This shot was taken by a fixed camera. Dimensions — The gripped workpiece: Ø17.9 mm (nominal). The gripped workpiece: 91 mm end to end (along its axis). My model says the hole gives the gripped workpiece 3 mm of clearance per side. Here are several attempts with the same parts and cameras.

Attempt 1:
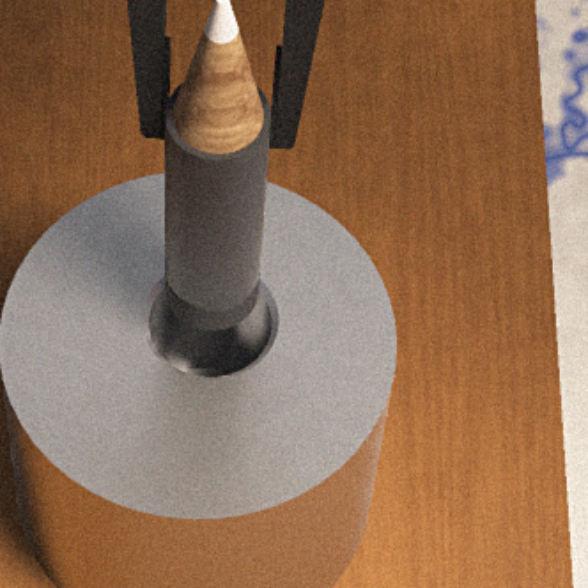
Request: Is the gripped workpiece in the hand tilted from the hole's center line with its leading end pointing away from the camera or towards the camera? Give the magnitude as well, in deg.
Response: 0°

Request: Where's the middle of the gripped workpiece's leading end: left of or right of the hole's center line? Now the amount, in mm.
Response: 0 mm
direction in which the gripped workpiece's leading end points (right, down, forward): [0.01, 0.40, 0.92]
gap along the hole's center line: 10 mm

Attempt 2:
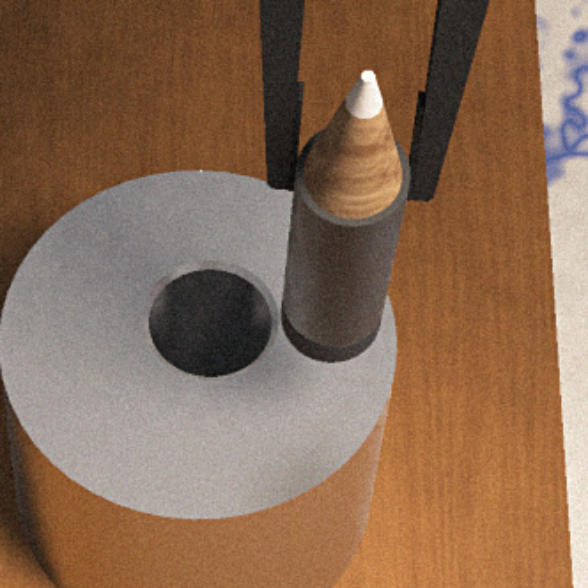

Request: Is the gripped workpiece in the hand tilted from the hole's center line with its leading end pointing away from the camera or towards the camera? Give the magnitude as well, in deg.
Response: 7° away

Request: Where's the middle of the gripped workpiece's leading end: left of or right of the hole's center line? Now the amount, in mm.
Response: 22 mm right
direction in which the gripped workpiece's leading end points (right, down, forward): [0.02, 0.28, 0.96]
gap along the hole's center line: 34 mm

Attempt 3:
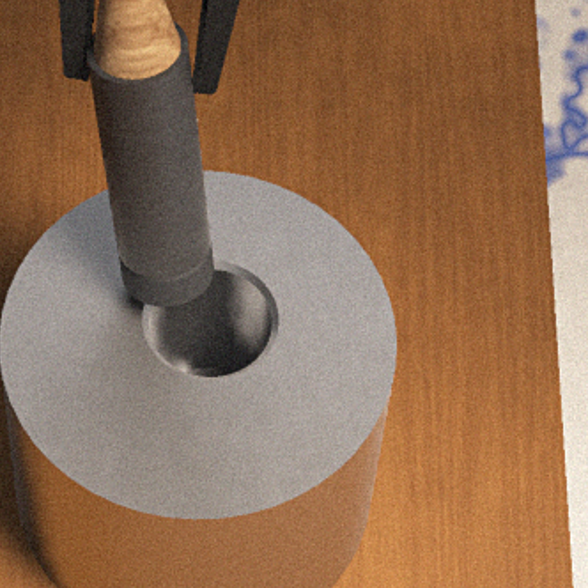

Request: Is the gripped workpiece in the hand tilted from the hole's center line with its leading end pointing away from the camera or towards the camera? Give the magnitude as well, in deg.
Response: 11° towards

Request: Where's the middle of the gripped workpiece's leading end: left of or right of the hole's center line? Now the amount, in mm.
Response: 8 mm left
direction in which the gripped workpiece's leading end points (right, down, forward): [0.10, 0.58, 0.81]
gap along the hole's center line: 5 mm

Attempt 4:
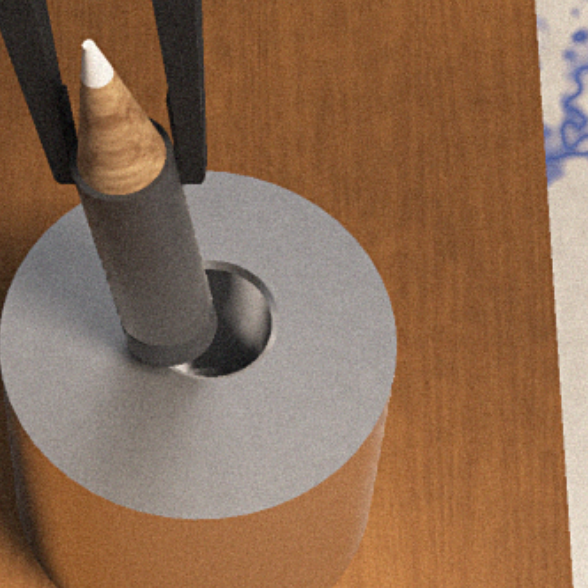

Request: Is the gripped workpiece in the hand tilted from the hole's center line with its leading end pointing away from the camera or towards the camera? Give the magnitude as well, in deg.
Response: 0°

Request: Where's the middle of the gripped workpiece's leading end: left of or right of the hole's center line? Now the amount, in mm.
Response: 7 mm left
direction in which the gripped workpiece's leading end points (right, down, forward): [0.16, 0.41, 0.90]
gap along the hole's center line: 4 mm

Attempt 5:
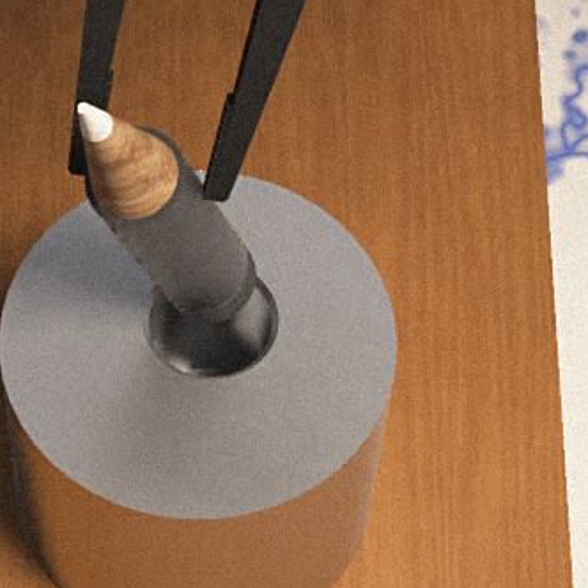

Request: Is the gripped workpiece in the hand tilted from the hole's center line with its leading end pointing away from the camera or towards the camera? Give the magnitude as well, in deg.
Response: 13° away

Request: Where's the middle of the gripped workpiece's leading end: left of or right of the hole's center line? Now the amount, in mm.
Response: 0 mm
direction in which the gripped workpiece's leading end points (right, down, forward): [0.26, 0.19, 0.95]
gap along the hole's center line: 4 mm

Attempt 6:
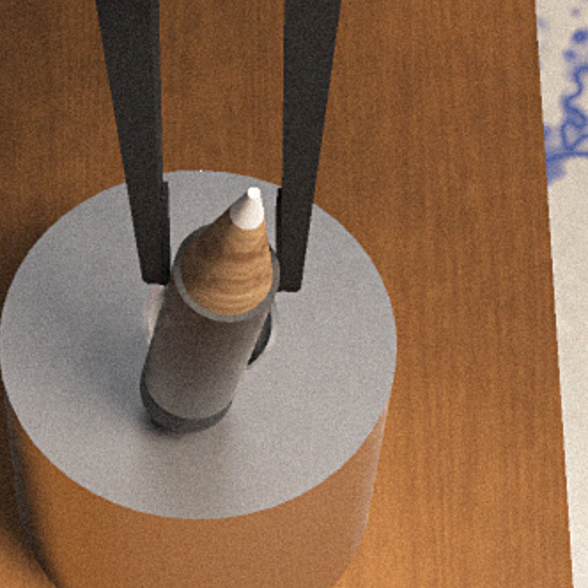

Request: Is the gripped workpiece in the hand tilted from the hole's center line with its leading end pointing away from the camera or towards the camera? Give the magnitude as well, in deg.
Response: 8° away

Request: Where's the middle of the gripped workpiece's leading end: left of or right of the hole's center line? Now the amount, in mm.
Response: 4 mm left
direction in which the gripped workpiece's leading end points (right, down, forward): [-0.10, 0.26, 0.96]
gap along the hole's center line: 6 mm

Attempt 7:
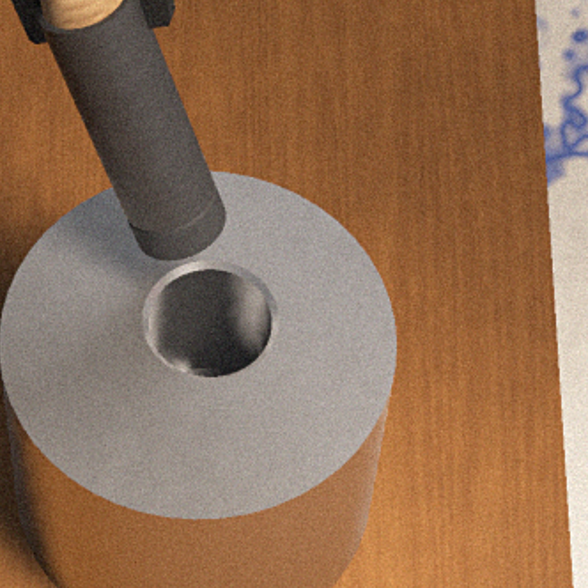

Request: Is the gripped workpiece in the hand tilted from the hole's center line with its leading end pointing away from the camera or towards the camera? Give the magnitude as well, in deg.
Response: 13° towards

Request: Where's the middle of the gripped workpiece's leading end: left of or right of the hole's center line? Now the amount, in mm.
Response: 6 mm left
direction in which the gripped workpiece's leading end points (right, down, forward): [0.30, 0.58, 0.76]
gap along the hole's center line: 15 mm
